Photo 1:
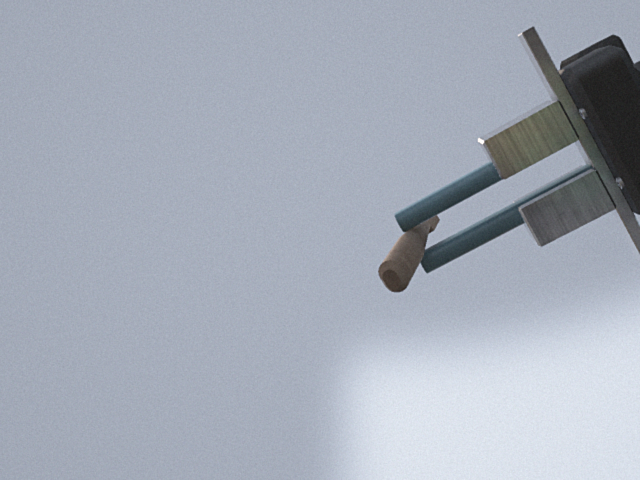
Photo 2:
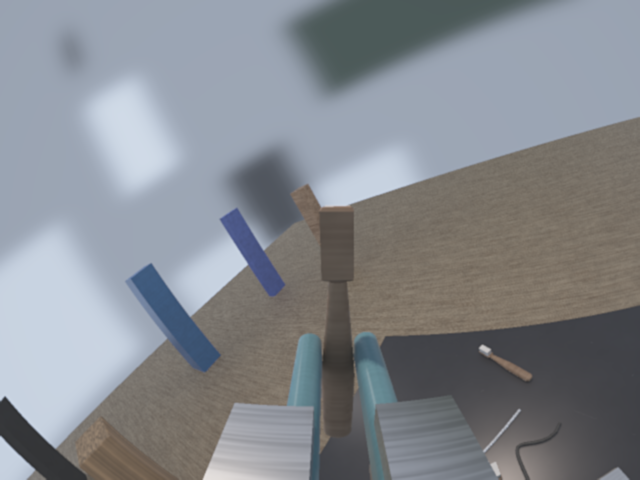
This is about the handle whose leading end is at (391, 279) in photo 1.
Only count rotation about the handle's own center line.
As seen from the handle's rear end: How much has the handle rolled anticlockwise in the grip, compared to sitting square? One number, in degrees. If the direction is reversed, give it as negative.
-4
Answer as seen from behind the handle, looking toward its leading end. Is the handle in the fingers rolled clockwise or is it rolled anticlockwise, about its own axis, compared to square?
Clockwise
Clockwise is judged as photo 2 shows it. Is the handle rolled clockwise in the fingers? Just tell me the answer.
Yes
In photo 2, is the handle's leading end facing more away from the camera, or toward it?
Away
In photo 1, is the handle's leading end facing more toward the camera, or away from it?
Toward
